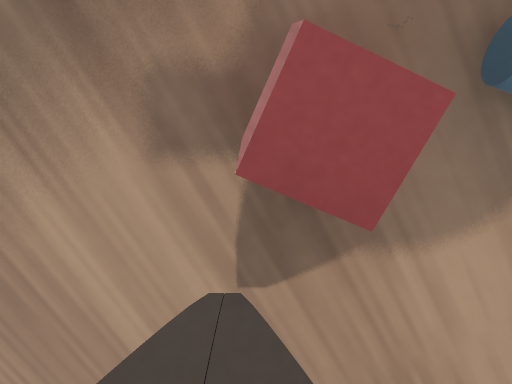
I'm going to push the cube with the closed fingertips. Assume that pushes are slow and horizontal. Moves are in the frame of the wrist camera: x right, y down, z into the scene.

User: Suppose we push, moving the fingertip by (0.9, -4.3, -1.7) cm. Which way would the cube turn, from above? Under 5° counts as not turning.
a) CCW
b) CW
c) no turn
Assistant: b

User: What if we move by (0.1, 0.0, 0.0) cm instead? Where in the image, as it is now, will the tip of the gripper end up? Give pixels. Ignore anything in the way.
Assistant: (228, 313)

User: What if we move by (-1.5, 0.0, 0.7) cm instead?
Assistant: (172, 306)
